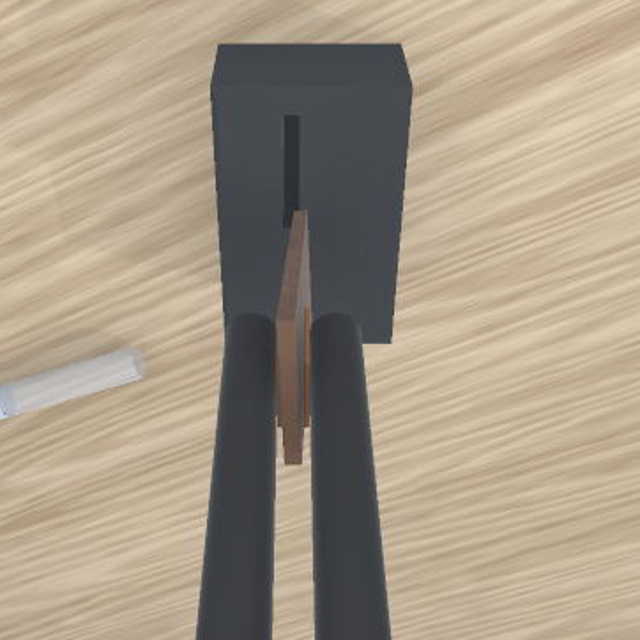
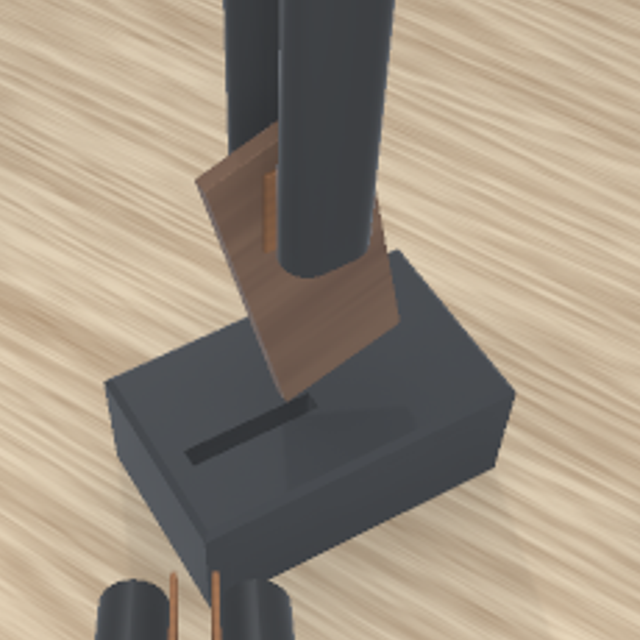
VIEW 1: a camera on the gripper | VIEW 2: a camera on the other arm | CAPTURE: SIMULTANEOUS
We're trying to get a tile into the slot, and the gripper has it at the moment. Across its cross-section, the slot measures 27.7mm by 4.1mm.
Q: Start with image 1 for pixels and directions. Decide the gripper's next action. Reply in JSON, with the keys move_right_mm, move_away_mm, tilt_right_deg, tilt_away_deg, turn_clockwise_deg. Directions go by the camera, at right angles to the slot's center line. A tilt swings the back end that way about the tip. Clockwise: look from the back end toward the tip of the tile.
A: {"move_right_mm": -2.5, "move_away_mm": -20.9, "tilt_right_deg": 2, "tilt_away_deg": 14, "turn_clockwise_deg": 3}
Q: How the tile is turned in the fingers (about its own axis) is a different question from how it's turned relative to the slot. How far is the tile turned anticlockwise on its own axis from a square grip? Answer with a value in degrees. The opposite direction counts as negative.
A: 3
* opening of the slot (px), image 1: (291, 173)
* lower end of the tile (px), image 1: (303, 265)
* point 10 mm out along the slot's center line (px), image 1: (291, 195)
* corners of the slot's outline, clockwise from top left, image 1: (282, 115), (300, 115), (300, 227), (283, 227)
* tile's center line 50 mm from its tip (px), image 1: (293, 353)
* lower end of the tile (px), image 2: (338, 357)
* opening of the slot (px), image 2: (251, 429)
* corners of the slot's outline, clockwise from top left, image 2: (183, 451), (308, 392), (318, 407), (193, 466)
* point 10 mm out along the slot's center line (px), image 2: (251, 397)
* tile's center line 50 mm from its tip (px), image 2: (295, 202)
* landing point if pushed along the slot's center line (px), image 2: (337, 375)
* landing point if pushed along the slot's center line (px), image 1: (303, 252)
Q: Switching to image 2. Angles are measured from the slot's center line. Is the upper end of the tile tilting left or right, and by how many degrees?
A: Left, 11 degrees
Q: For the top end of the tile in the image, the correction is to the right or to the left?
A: right
